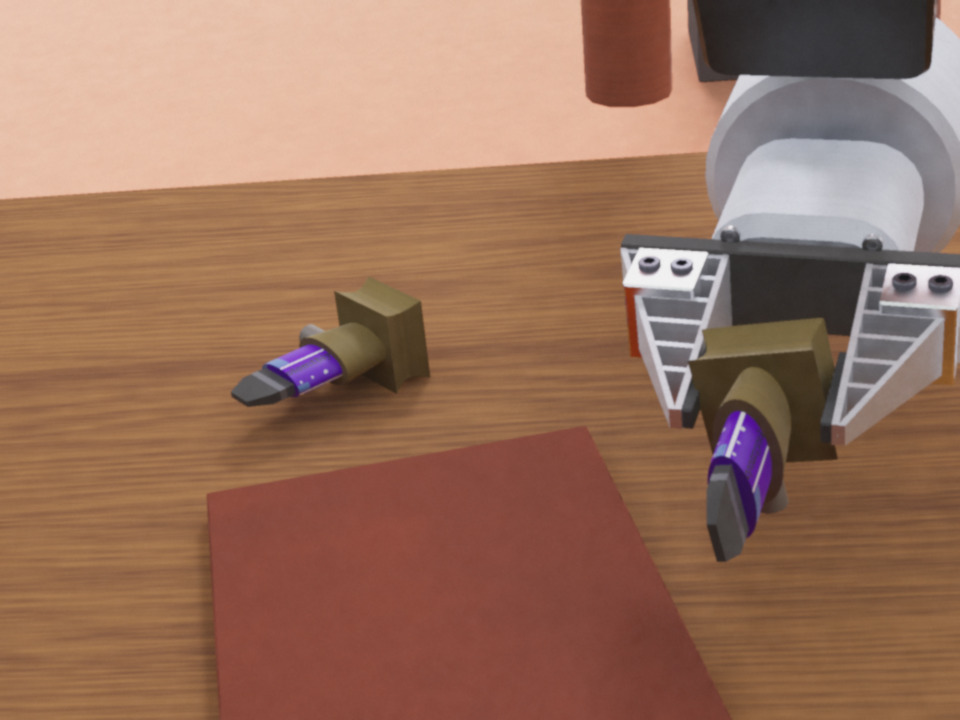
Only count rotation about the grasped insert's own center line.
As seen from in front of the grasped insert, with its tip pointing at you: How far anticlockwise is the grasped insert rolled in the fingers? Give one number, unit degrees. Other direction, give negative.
11
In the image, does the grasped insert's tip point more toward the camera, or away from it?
toward
